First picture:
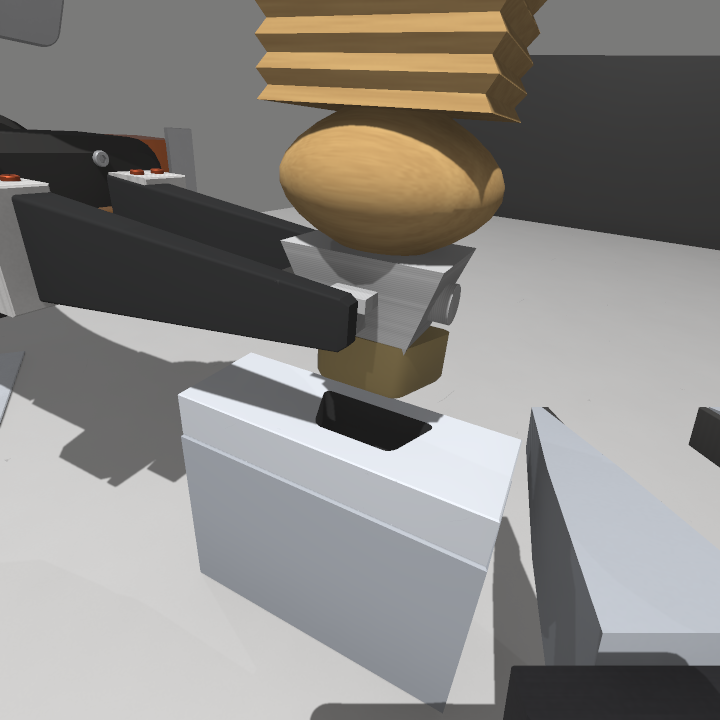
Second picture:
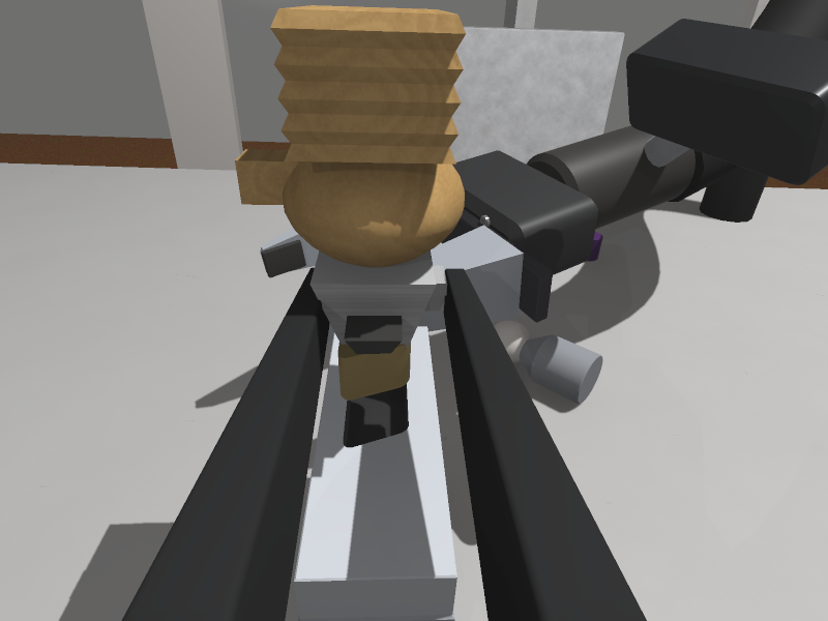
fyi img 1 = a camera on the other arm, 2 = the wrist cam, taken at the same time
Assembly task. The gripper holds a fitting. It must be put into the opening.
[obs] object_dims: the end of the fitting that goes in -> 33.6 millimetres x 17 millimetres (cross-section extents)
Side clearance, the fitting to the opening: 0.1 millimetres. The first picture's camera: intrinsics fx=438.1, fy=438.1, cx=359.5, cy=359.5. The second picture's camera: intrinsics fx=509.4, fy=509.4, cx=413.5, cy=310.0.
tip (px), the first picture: (369, 373)
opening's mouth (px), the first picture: (365, 421)
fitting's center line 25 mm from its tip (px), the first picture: (378, 279)
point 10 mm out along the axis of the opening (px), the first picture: (368, 390)
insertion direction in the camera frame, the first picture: [-0.07, 0.88, 0.46]
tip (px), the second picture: (376, 360)
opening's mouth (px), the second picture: (377, 402)
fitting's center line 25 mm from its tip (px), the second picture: (375, 277)
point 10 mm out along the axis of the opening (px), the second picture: (376, 374)
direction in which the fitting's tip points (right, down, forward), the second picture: [-0.03, 0.85, 0.52]
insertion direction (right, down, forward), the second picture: [-0.03, 0.85, 0.52]
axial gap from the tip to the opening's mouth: 15 mm
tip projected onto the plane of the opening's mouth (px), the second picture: (377, 402)
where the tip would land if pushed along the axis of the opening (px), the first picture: (365, 421)
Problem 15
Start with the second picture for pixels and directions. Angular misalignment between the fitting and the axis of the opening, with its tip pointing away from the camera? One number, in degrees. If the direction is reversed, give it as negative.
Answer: 0.0
